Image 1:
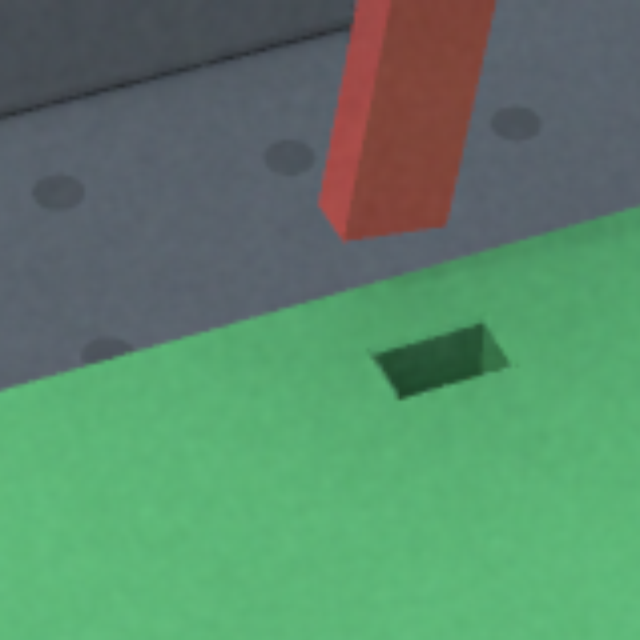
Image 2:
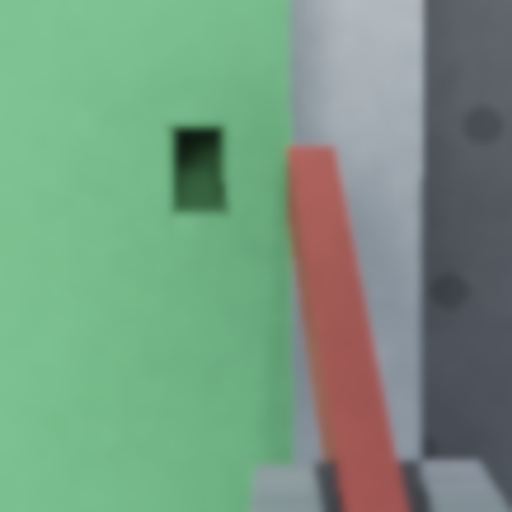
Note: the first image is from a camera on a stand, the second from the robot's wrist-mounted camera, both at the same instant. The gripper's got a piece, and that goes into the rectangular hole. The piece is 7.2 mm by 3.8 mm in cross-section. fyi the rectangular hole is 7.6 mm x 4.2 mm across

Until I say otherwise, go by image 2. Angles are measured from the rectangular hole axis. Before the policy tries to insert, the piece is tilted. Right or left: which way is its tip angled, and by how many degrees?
Left, 2 degrees
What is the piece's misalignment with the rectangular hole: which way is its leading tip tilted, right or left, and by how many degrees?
Left, 2 degrees
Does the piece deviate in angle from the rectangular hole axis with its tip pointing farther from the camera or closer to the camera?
closer
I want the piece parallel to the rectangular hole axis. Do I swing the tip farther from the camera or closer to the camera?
farther
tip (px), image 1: (382, 215)
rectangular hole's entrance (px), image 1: (442, 356)
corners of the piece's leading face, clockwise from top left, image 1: (318, 204), (421, 189), (446, 226), (343, 241)
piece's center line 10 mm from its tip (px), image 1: (410, 81)
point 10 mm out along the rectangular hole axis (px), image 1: (450, 235)
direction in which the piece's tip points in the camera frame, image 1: [-0.16, 0.63, 0.76]
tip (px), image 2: (310, 185)
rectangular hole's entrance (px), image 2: (198, 172)
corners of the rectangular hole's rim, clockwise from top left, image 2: (172, 129), (223, 128), (224, 215), (174, 216)
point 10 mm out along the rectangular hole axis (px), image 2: (198, 215)
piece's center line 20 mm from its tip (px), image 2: (334, 321)
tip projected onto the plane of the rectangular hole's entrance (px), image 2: (308, 168)
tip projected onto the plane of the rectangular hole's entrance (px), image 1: (380, 263)
